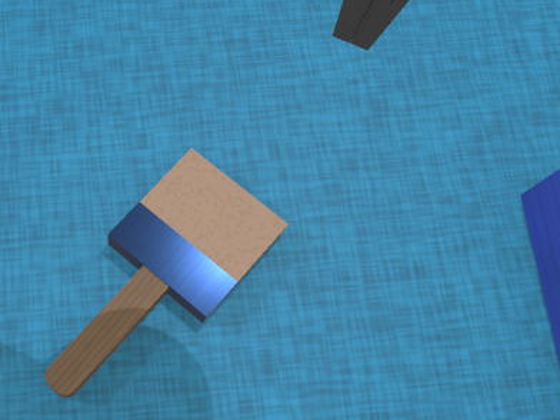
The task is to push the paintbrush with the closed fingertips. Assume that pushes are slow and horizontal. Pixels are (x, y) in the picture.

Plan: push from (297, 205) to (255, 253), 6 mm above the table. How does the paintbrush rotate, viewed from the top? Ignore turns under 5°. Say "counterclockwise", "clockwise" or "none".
clockwise
